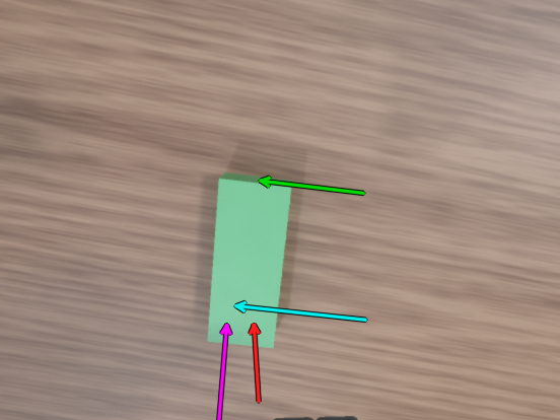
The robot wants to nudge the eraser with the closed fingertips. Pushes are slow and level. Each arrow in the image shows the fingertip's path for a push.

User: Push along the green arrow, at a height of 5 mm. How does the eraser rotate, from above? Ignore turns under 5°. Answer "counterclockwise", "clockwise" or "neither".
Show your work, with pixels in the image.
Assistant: The push goes from (363, 193) to (260, 180).
In the image, it goes mostly left.
The center of mass is at (249, 261).
The push's line passes above the center of mass.
Pushing left, above the center of mass, turns it counterclockwise.
Answer: counterclockwise
